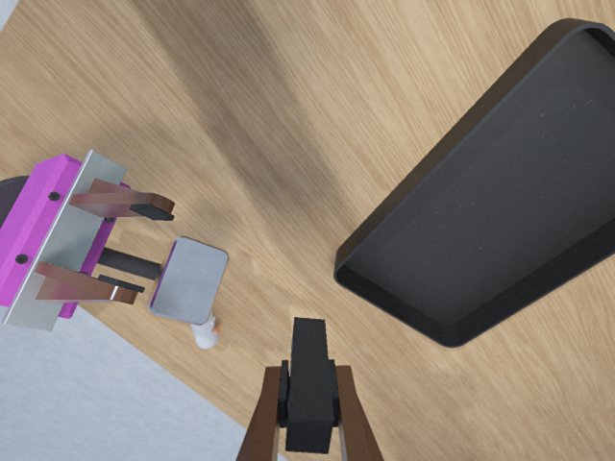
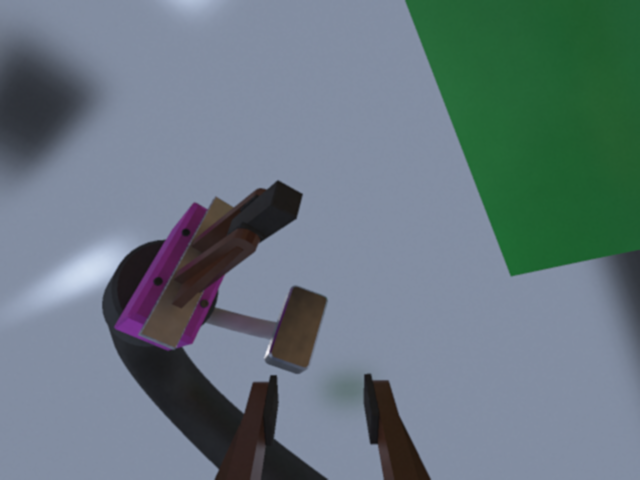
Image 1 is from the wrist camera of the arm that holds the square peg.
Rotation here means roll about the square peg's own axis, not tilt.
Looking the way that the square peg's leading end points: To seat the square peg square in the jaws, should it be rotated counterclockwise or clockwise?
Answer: counterclockwise
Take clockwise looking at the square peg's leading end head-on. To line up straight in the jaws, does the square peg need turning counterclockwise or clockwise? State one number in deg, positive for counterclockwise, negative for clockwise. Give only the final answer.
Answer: -6
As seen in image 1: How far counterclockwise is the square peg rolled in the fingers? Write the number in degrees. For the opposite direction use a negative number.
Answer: -6
